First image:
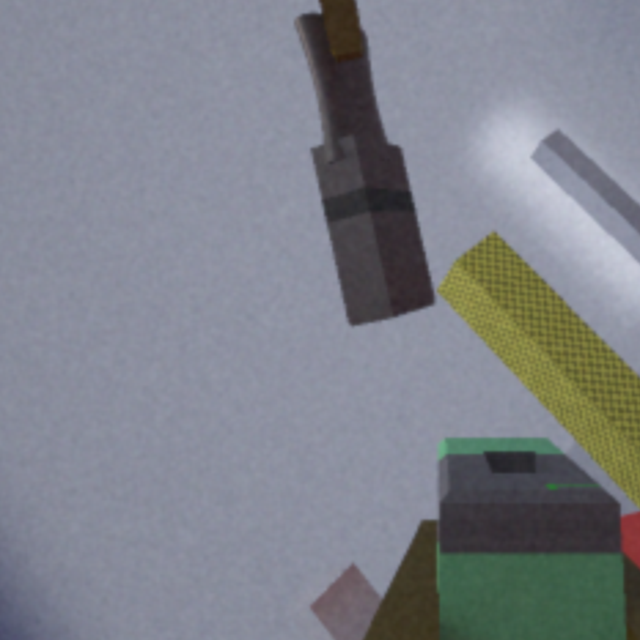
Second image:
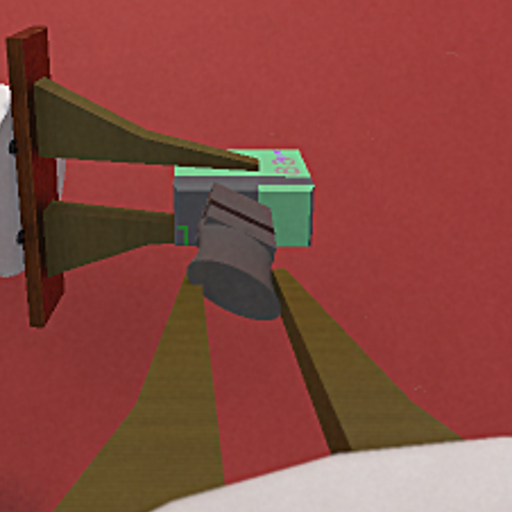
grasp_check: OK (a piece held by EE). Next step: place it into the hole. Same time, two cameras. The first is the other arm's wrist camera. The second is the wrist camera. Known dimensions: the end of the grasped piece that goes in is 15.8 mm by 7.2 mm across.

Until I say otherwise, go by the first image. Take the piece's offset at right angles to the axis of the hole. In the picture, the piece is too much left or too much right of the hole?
Too much left
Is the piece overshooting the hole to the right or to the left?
left
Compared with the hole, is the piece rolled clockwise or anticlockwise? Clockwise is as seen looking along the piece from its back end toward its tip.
Clockwise
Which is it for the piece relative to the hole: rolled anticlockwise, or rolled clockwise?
Clockwise
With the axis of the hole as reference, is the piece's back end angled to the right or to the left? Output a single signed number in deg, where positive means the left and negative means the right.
+13
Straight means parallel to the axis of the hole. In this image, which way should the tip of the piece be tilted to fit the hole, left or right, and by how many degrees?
Left, 13 degrees
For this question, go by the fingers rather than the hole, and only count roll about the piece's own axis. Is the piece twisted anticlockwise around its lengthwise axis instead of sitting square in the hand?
No
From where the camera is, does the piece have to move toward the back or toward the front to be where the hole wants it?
back
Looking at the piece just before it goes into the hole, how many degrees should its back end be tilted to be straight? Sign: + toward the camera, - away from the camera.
-6°
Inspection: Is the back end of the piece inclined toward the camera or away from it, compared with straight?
The back end is inclined 6° toward the camera.
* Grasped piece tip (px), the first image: (395, 315)
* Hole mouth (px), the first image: (515, 461)
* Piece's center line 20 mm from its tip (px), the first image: (367, 187)
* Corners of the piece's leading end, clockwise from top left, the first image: (351, 326), (397, 312), (434, 304), (393, 318)
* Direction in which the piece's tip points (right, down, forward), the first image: [0.22, 0.97, -0.06]
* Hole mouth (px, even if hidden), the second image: (235, 220)
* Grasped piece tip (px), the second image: (236, 206)
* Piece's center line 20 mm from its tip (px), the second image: (235, 235)
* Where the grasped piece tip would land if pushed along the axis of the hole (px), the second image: (230, 167)
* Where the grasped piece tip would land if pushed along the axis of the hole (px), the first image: (394, 463)
